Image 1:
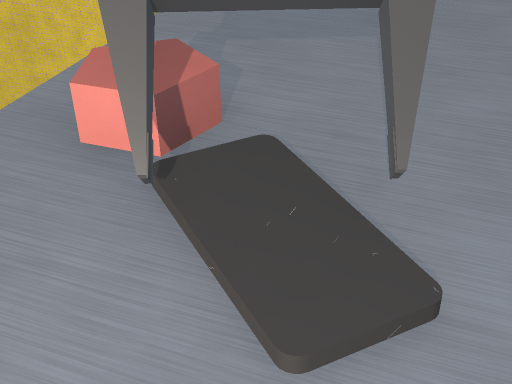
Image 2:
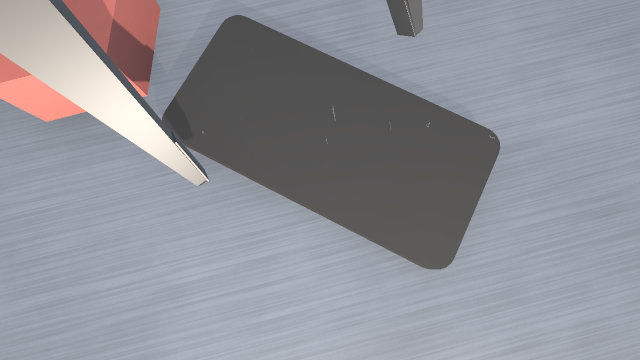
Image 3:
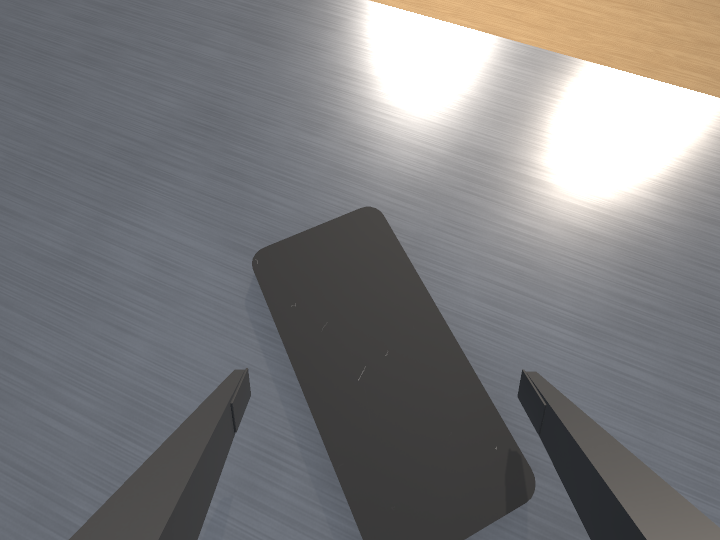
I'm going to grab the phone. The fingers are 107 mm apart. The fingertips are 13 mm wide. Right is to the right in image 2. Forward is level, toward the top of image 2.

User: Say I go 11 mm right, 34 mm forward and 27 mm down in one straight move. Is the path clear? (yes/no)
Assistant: no
